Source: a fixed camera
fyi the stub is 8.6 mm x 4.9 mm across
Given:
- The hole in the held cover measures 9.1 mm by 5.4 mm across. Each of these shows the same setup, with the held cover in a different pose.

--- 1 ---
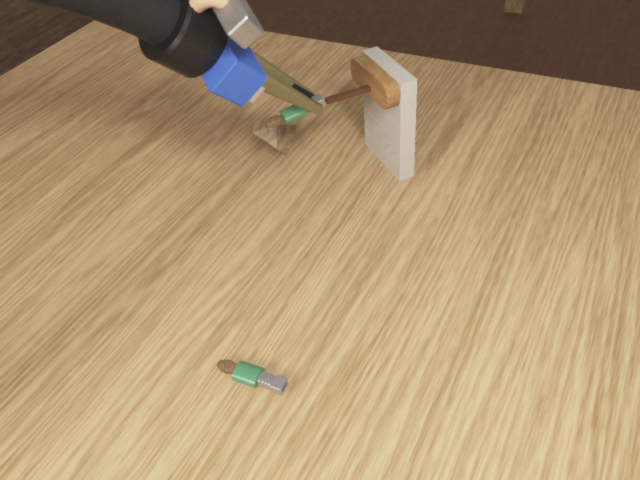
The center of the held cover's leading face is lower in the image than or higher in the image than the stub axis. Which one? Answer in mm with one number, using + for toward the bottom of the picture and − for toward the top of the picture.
-2
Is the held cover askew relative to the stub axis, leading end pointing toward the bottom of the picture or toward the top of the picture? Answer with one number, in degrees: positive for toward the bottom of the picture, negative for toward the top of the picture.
-6.8
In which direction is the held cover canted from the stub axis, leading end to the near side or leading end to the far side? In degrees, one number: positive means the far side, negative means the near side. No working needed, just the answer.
-4.5

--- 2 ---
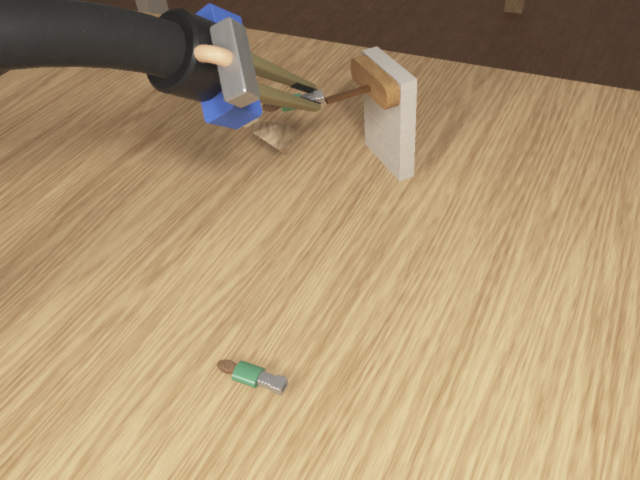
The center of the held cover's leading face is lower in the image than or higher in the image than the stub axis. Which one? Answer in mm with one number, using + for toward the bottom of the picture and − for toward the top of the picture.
-6
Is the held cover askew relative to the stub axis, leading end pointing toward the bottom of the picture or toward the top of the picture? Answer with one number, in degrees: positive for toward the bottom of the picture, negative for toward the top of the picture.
6.3
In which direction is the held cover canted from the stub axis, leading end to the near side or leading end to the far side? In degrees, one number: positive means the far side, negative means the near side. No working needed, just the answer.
-8.4

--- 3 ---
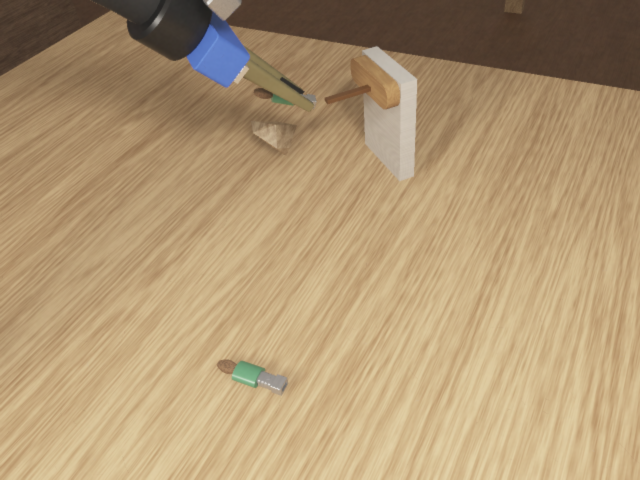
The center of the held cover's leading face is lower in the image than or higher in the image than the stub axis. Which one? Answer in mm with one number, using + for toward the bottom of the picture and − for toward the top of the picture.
-2
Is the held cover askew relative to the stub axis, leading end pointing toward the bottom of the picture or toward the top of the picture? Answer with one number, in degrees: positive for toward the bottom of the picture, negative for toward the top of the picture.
25.2

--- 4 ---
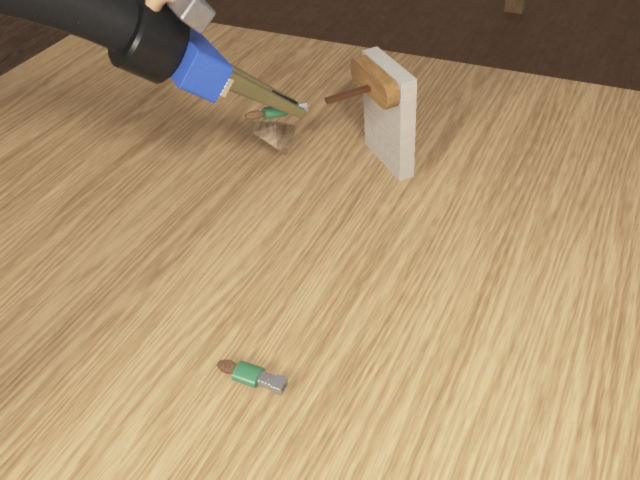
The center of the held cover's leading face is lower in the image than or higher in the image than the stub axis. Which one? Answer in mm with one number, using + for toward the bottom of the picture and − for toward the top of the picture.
0
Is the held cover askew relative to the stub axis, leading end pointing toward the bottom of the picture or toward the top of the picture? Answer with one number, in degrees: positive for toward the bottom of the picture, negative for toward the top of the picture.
7.8
